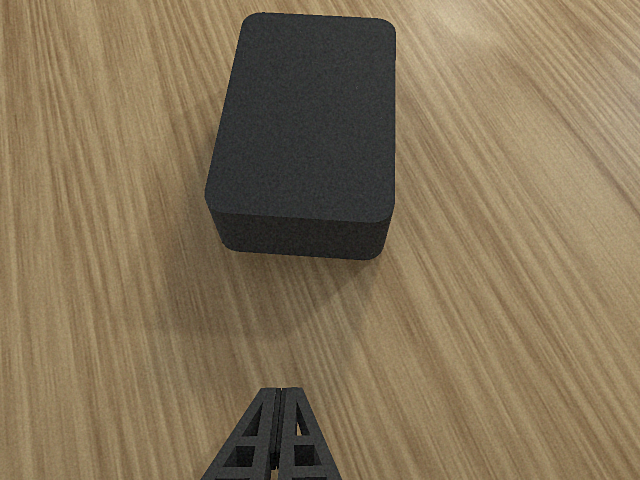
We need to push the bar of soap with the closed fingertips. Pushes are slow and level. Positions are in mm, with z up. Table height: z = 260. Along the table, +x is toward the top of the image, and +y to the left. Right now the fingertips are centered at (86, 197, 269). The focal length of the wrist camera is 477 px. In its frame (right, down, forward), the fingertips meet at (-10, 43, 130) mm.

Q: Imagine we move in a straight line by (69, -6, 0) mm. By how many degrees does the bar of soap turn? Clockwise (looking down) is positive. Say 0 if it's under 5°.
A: 0
